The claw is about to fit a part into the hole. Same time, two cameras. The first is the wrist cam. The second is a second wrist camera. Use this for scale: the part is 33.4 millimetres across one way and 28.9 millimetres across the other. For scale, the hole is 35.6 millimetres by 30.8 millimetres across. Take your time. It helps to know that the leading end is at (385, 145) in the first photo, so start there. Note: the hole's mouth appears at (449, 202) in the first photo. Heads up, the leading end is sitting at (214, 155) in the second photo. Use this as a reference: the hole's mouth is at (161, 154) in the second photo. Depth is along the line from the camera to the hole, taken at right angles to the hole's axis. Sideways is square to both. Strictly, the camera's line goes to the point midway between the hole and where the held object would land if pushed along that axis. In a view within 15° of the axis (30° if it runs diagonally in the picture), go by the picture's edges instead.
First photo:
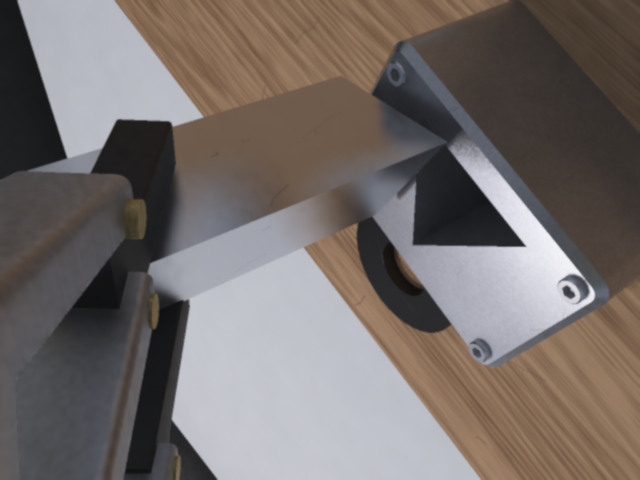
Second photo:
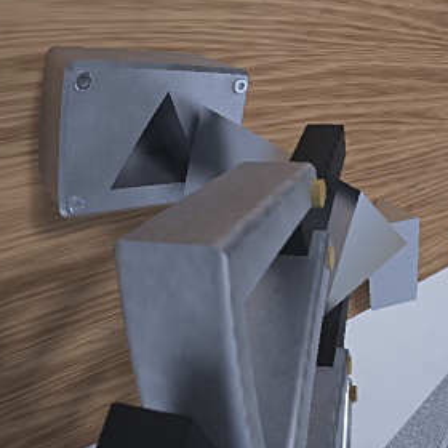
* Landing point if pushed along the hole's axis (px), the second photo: (208, 151)
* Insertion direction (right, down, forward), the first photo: [0.78, -0.41, 0.47]
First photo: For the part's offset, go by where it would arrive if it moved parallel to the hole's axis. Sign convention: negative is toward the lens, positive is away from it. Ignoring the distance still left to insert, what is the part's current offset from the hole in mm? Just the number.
5
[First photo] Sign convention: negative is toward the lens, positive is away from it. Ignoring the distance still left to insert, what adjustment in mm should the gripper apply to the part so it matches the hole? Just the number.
-5
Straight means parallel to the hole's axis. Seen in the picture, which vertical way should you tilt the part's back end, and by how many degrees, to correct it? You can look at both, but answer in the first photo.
Down, 3°
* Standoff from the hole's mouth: 4 mm
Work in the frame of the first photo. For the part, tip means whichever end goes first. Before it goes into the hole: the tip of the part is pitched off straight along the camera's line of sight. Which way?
Away from the lens
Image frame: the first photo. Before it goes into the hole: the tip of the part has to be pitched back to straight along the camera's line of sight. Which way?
Toward the lens
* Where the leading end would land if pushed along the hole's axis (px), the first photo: (399, 138)
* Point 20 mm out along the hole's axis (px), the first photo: (381, 240)
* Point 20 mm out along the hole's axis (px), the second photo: (187, 174)
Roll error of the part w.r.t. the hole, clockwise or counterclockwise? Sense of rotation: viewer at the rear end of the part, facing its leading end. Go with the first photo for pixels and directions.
Counterclockwise
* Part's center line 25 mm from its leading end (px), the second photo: (257, 183)
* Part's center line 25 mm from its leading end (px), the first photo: (293, 181)
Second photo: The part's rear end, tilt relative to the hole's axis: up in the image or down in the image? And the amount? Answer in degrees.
1° down
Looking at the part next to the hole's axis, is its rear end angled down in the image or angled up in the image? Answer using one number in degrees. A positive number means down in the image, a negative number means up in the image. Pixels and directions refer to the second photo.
1
